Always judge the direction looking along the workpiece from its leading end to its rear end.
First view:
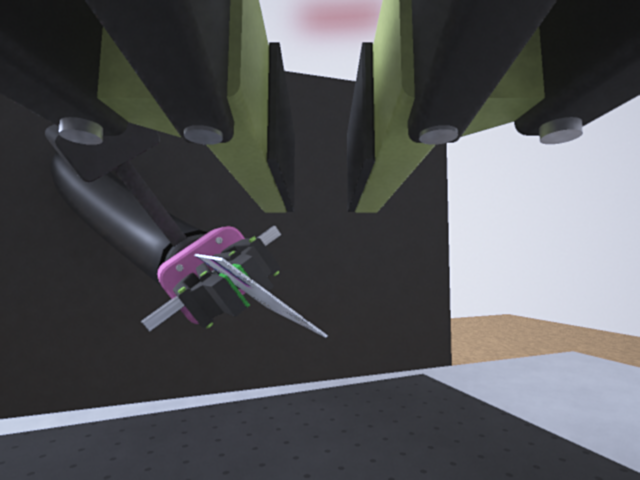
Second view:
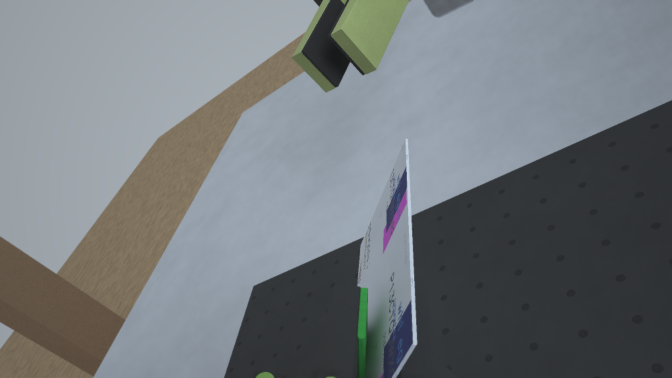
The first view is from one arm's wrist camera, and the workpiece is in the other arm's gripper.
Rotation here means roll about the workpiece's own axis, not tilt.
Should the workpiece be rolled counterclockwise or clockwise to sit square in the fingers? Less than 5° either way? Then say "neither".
Clockwise

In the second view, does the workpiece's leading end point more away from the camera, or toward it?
Away

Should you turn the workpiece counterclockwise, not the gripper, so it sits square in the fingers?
No
